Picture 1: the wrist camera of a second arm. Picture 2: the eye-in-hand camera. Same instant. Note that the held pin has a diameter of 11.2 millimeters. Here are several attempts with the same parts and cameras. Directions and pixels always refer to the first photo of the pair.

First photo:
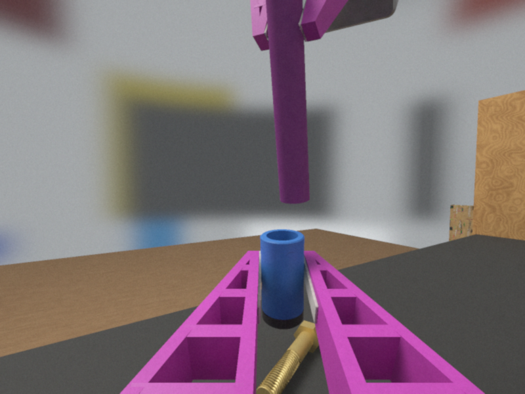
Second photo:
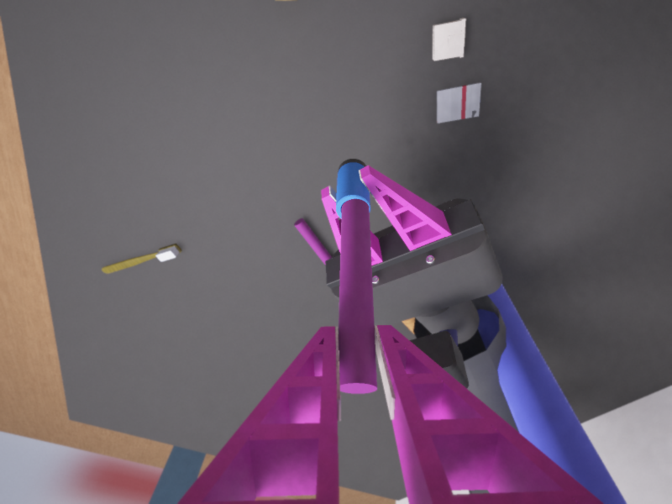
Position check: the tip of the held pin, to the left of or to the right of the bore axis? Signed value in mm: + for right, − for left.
5
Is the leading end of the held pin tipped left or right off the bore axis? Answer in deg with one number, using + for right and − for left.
3
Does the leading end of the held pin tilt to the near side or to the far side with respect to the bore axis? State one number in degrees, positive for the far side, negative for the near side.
7
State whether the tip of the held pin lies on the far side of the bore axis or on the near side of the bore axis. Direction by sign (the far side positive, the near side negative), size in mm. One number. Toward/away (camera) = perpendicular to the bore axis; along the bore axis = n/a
8
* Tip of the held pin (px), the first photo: (294,199)

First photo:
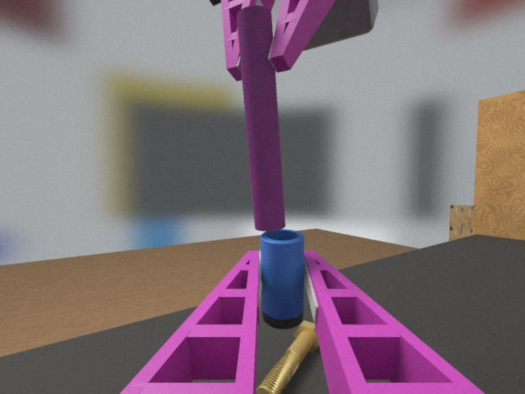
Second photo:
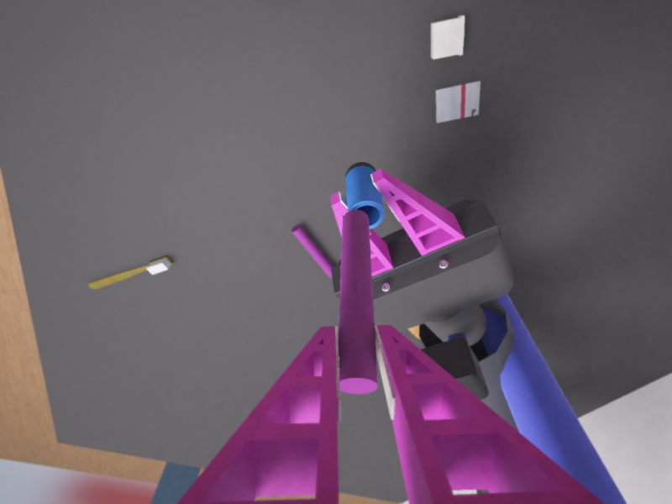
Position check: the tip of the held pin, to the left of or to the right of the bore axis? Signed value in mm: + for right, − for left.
-4
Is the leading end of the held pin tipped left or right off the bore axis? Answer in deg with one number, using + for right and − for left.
3
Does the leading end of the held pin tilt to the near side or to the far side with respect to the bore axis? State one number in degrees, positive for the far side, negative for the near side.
-1
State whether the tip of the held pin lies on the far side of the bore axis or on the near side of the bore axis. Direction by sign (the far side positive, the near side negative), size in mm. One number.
2
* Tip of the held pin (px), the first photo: (270,226)

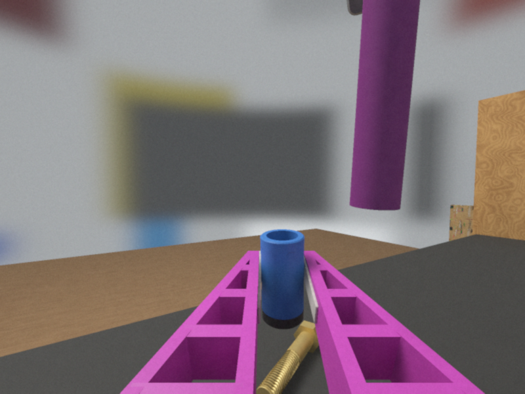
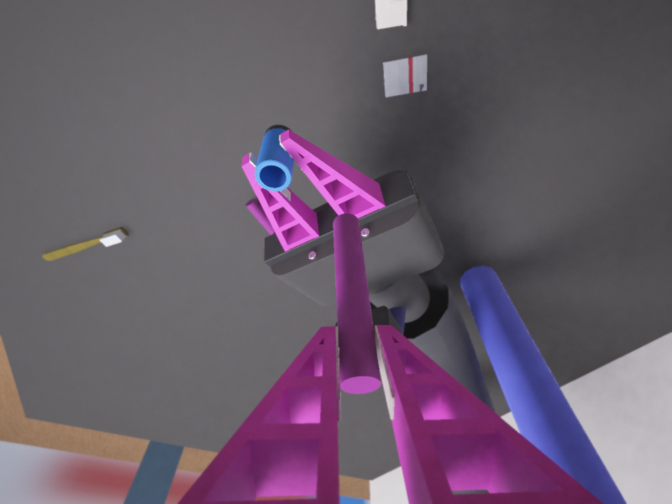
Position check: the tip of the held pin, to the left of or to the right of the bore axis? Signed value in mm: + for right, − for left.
26
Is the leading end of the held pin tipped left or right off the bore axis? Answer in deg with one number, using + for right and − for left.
-2
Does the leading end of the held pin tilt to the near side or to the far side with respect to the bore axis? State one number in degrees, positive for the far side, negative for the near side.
-3
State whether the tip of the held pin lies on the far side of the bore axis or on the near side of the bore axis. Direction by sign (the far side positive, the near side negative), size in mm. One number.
-22
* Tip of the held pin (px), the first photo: (373,206)
